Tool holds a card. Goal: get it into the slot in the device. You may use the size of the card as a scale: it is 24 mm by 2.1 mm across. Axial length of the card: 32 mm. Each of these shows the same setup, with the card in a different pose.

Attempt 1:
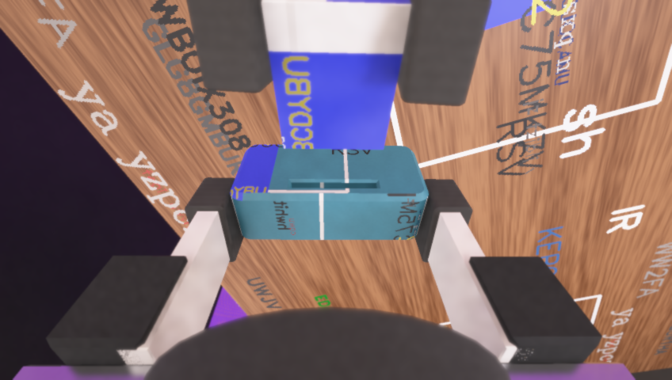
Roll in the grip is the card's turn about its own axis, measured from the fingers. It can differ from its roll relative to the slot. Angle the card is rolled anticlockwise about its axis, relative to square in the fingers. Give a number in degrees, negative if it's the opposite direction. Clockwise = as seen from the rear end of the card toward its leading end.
7
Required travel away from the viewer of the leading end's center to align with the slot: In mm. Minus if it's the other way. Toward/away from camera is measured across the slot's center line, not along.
3.8
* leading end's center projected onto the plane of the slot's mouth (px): (332, 192)

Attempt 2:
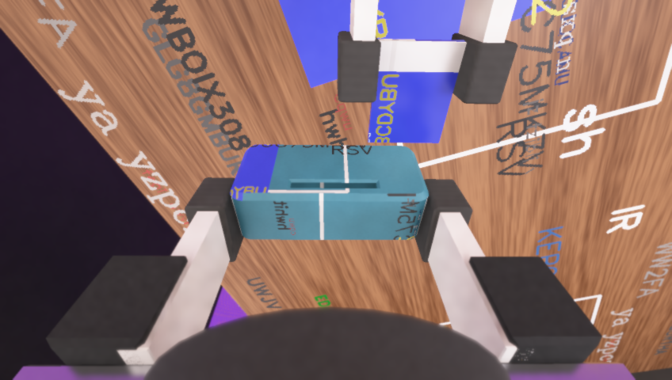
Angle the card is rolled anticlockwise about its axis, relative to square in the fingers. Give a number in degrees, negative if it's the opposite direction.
0
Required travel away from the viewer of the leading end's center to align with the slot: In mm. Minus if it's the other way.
-26.1
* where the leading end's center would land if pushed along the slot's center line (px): (402, 141)

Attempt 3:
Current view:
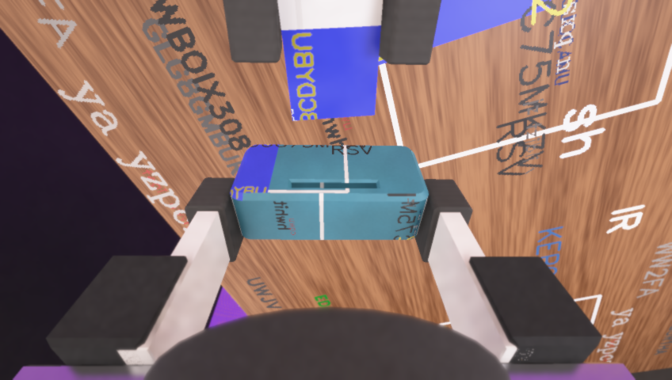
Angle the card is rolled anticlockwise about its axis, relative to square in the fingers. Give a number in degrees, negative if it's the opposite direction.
0
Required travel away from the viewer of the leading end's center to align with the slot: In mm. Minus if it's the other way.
-15.3
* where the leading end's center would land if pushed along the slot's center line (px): (333, 153)
